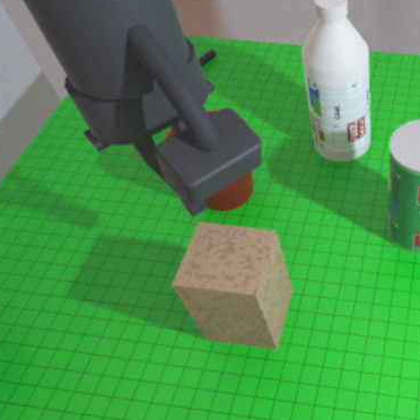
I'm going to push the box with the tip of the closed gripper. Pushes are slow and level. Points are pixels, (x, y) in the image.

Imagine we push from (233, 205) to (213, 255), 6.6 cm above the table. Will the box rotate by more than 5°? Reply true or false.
true
